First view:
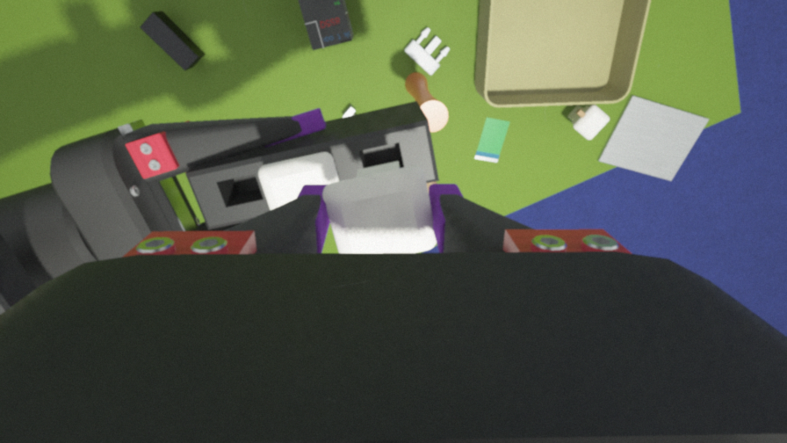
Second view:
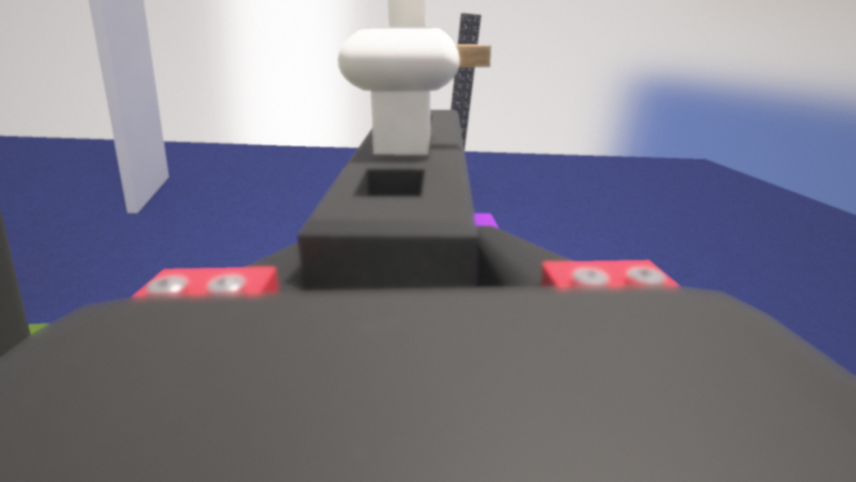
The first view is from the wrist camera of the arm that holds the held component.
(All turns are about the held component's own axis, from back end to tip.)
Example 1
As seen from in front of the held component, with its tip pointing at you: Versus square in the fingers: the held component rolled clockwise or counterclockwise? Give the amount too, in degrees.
12° clockwise
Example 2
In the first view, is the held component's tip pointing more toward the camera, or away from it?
Away
